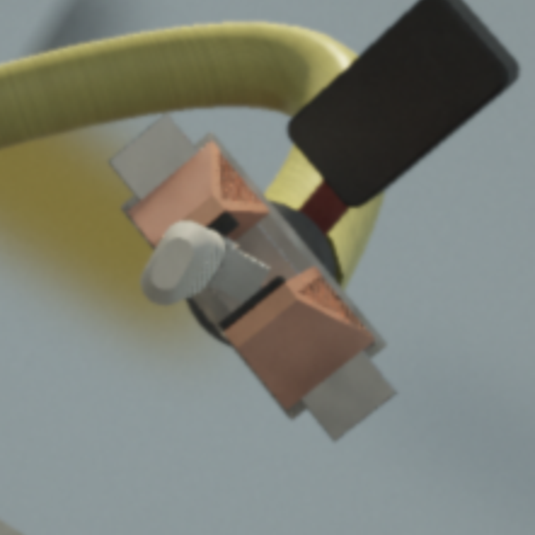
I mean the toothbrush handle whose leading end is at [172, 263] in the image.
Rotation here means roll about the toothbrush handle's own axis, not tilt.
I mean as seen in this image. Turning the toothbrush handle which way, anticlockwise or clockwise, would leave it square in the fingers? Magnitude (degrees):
21° clockwise

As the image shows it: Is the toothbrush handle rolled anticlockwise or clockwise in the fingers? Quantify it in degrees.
21° anticlockwise

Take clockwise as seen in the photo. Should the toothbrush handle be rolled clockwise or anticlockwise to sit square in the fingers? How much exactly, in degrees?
21° clockwise
